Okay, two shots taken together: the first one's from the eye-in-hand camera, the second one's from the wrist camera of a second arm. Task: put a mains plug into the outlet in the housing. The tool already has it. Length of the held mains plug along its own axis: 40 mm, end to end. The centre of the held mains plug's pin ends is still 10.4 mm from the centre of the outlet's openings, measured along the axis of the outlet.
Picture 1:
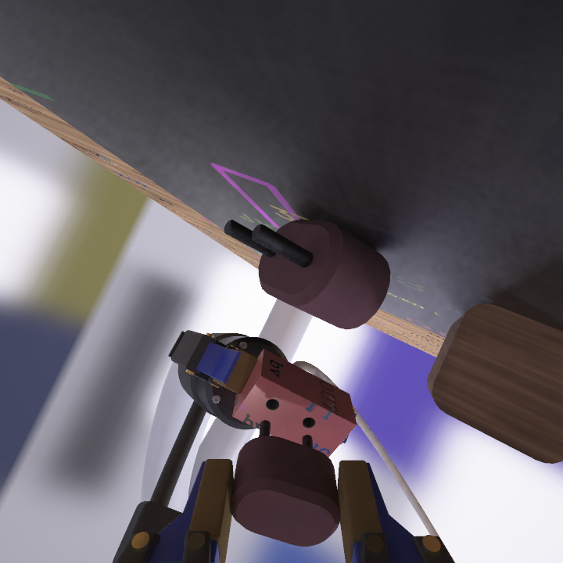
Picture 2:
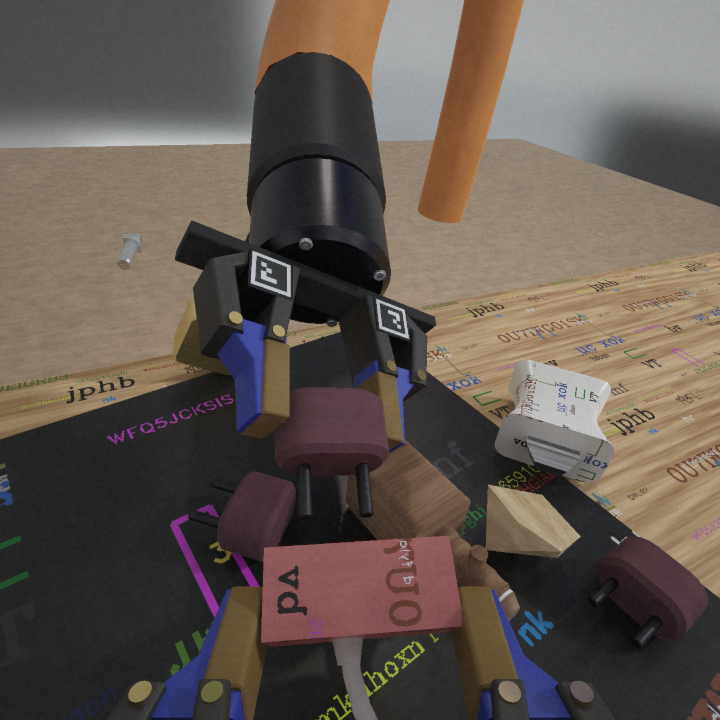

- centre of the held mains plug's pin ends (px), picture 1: (286, 430)
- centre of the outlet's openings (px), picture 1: (290, 413)
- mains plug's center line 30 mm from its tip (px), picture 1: (285, 493)
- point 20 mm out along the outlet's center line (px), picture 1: (291, 448)
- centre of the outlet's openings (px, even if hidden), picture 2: (343, 553)
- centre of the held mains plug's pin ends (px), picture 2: (336, 517)
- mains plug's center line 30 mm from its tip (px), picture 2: (330, 427)
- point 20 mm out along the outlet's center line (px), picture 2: (339, 486)
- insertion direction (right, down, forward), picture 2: [0.07, 0.84, -0.53]
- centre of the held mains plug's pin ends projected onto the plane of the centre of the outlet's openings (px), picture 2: (337, 553)
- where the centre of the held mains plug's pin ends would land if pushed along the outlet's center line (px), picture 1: (286, 413)
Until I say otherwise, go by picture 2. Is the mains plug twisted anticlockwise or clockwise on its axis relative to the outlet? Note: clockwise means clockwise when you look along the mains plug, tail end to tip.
anticlockwise
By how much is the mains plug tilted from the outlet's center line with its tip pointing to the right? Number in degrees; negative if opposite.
1
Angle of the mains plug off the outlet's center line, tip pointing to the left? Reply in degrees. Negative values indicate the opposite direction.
-1
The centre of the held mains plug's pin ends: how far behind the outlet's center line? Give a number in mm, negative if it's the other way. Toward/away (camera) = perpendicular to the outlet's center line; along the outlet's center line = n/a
-1.1
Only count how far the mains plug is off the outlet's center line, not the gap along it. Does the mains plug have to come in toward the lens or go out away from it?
out
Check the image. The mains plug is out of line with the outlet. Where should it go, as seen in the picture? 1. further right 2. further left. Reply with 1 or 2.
1
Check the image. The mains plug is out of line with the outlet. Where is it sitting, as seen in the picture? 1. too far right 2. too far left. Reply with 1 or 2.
2
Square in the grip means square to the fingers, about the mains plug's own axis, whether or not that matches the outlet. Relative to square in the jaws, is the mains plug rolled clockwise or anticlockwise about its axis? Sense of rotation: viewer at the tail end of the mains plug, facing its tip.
clockwise
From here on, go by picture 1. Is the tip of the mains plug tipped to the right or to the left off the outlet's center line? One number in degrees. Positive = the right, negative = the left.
0
